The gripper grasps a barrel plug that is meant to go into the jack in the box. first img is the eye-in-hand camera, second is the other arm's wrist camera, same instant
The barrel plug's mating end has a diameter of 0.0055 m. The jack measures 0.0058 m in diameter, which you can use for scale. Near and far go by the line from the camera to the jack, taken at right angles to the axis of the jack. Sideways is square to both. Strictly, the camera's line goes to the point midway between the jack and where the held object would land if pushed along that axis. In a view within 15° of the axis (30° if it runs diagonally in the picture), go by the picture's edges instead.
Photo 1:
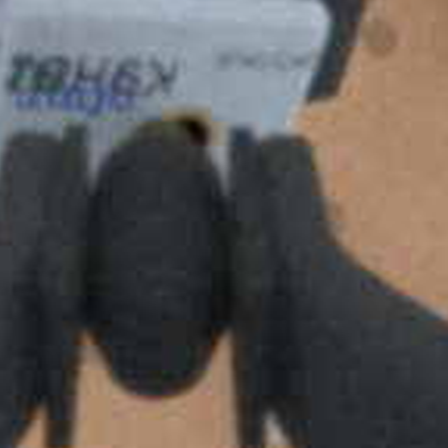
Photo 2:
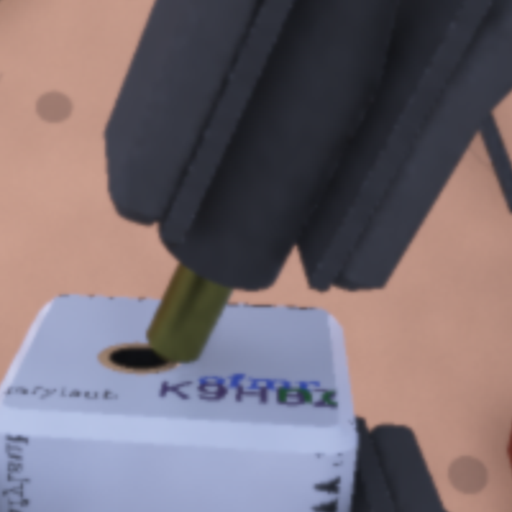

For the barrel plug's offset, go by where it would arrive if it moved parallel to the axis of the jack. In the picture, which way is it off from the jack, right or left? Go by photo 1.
left

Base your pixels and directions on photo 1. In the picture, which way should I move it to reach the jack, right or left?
right

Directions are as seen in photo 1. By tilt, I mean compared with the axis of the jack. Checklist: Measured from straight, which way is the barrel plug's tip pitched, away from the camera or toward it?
The tip is pitched 21° away from the camera.

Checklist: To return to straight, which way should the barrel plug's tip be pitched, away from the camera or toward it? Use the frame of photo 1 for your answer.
The tip should be pitched 21° toward the camera.

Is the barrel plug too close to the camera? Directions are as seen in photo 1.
Yes.

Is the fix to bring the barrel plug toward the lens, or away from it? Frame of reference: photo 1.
Away from the lens, 2.4 mm.

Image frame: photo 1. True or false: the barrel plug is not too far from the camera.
True

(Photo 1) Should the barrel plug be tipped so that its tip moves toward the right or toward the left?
Its tip should move toward the left.

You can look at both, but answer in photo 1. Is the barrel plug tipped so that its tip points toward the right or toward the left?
Its tip points toward the right.
